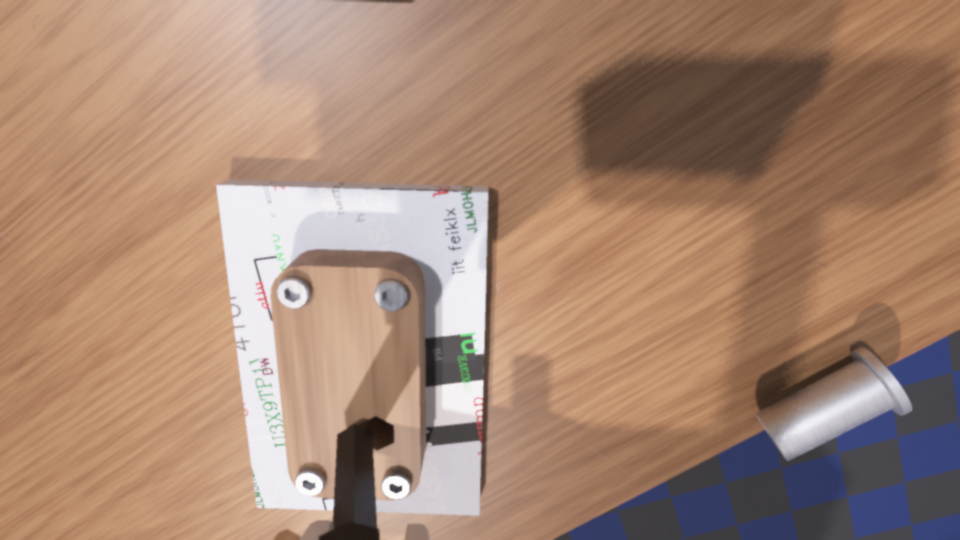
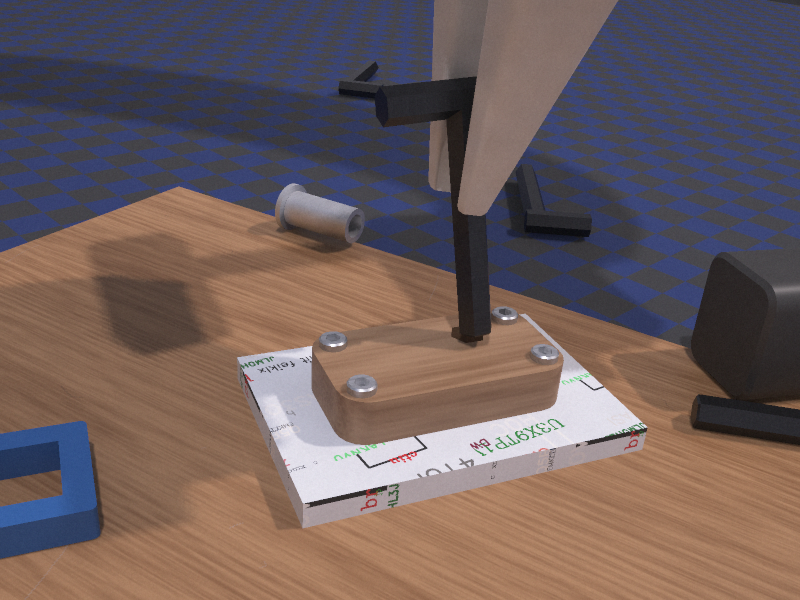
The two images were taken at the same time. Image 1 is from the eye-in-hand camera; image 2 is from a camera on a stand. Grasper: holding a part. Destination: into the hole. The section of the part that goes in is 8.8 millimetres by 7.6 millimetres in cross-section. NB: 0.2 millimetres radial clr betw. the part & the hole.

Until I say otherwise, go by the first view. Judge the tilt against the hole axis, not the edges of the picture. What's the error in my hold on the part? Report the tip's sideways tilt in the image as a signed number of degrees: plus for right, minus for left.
-11°
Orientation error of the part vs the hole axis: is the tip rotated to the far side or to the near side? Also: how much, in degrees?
far side, 8°
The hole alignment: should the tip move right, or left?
right
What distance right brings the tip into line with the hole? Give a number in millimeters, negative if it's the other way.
4.1
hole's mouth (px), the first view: (376, 433)
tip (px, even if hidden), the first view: (355, 440)
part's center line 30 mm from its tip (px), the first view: (355, 532)
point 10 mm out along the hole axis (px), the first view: (367, 461)
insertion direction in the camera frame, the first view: [0.03, -0.33, 0.94]
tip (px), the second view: (475, 332)
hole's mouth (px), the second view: (467, 333)
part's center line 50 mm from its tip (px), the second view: (464, 127)
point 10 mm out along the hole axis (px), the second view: (471, 299)
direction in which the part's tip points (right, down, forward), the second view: [0.08, 0.95, 0.30]
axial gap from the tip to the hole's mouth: 2.9 mm
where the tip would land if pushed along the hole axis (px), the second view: (474, 342)
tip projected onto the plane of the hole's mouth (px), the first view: (358, 432)
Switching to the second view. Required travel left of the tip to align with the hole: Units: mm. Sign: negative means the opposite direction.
2.0
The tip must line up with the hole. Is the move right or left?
left
